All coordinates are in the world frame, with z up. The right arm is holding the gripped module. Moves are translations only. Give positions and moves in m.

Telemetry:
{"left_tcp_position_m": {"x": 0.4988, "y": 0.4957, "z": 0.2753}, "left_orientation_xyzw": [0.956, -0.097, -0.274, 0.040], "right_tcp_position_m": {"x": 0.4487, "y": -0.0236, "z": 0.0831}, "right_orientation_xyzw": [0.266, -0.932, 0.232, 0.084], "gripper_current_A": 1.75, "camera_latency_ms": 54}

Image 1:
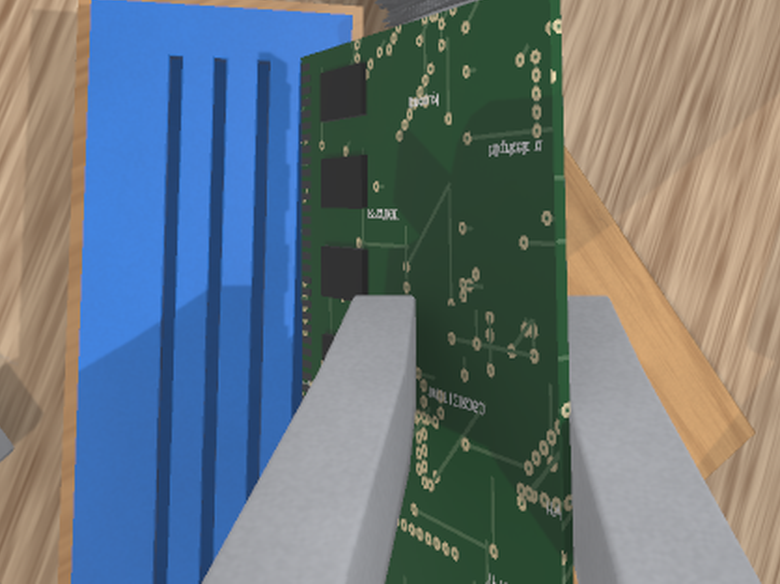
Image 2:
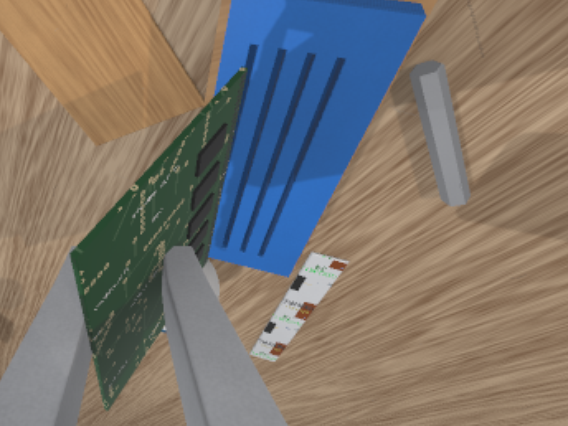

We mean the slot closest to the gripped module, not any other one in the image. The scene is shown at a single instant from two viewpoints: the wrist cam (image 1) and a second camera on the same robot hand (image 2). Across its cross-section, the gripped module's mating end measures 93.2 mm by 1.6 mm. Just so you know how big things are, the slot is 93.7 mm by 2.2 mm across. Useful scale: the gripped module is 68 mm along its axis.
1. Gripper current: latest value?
1.75 A
